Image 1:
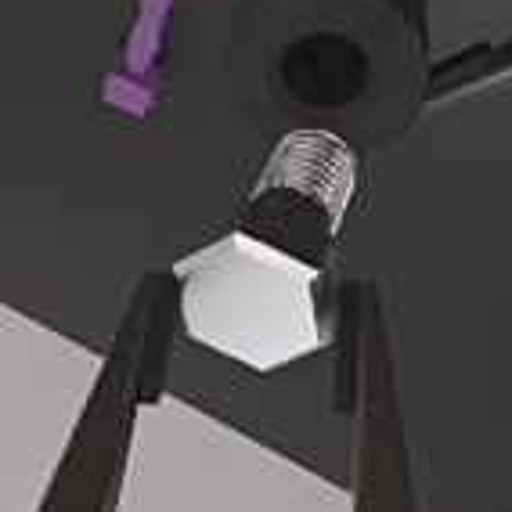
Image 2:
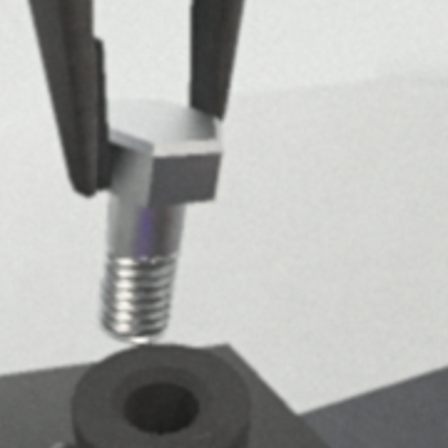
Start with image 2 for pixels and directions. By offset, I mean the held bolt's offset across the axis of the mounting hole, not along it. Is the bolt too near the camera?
No
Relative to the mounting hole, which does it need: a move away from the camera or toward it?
toward
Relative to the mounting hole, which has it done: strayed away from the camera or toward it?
away
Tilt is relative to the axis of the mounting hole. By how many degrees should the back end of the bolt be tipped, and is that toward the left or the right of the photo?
8.5°, toward the left.
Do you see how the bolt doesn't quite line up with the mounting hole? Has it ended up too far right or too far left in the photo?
It's ended up too far left.
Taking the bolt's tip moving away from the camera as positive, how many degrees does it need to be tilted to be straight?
8.0°
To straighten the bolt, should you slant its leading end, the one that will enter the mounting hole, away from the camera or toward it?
away
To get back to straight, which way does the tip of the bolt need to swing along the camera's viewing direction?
Away from the camera
